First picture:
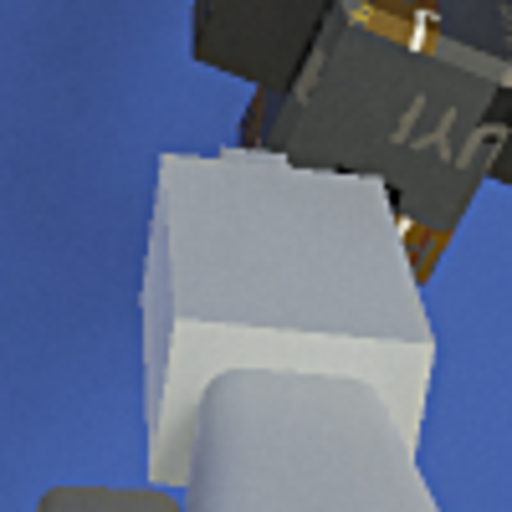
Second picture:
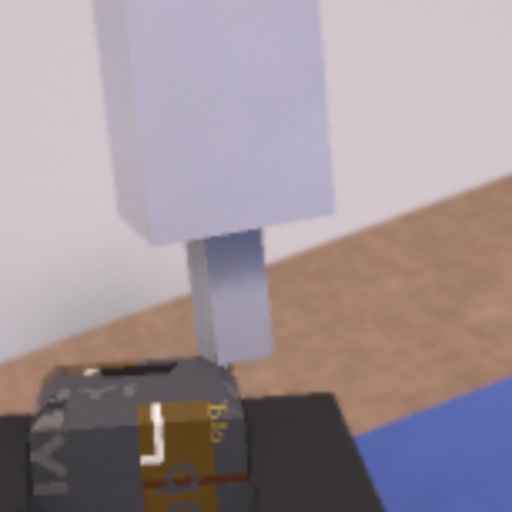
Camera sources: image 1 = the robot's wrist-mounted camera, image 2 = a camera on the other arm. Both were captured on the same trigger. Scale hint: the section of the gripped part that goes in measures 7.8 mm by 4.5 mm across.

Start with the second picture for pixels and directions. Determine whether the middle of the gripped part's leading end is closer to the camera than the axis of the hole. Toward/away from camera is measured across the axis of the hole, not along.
no
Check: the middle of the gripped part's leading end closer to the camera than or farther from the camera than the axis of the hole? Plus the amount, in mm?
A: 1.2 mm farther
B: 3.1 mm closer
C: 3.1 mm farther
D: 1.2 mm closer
A
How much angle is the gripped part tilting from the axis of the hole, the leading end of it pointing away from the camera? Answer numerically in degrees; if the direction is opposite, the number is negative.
9.0
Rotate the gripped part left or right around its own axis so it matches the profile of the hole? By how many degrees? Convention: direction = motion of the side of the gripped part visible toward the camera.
left, 14.7°
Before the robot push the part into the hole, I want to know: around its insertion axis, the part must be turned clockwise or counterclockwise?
Clockwise
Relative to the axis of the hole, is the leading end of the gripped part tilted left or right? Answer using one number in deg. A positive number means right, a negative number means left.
2.2
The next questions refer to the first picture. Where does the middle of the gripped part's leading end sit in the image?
(249, 171)
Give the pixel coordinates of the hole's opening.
(358, 199)
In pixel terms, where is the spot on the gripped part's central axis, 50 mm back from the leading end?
(293, 423)
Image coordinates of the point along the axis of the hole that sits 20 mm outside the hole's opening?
(360, 313)
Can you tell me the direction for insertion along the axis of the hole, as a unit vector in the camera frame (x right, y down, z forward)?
[-0.01, -0.41, 0.91]
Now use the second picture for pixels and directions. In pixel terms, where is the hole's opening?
(137, 370)
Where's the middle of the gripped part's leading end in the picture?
(239, 355)
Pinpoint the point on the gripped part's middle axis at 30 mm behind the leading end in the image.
(211, 75)
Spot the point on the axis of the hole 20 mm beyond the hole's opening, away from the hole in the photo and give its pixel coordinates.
(123, 180)
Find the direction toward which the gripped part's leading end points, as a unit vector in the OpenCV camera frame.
[0.08, 0.93, 0.35]
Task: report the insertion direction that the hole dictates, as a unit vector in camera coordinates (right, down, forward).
[0.05, 0.98, 0.20]
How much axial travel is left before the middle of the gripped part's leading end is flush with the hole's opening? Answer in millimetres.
0.7 mm
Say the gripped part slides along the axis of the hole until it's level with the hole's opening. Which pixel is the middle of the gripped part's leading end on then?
(239, 361)
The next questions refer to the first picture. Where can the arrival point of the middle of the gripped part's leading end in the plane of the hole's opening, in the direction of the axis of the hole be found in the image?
(250, 168)
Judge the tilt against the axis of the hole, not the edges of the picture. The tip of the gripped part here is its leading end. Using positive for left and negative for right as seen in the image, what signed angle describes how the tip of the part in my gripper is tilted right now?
5.5°
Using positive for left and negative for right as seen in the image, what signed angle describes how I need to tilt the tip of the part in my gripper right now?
-5.5°
